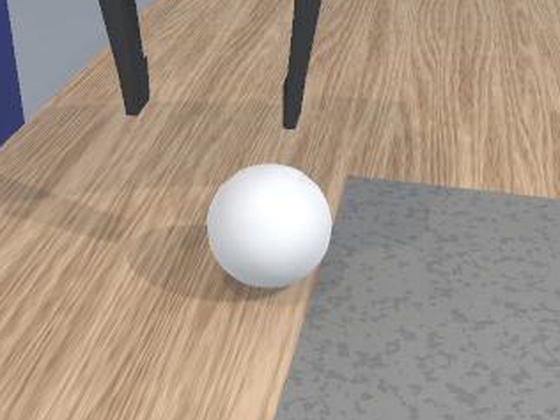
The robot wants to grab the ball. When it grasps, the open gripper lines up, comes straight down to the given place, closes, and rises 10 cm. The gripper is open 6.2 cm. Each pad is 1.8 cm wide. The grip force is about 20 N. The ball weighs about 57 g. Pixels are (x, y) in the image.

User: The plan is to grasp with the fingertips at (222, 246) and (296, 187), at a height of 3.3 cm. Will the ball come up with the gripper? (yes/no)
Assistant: yes
